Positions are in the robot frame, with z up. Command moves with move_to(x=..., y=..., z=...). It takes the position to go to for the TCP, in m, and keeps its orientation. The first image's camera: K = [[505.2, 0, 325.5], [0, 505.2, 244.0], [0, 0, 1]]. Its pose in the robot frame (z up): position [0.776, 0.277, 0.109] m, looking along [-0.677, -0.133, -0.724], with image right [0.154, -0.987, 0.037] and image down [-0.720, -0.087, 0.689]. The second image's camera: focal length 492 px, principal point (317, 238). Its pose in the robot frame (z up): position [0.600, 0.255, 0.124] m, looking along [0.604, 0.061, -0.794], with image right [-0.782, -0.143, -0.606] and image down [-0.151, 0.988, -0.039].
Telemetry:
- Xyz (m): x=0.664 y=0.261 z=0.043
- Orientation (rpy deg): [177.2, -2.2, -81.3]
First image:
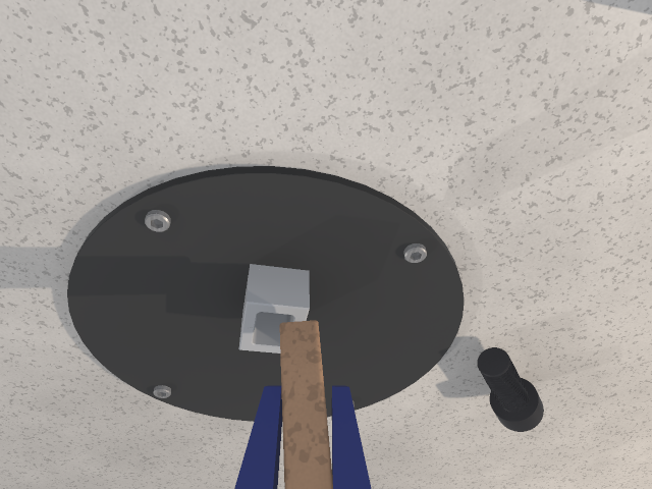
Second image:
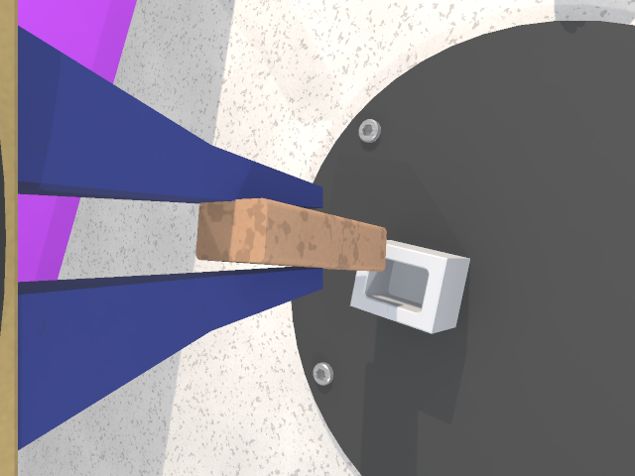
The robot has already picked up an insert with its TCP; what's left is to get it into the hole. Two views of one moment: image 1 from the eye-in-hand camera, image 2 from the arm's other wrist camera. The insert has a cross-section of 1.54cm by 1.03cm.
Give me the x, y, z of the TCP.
x=0.664 y=0.261 z=0.043
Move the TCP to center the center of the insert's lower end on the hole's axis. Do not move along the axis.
move_to(x=0.656, y=0.268, z=0.043)
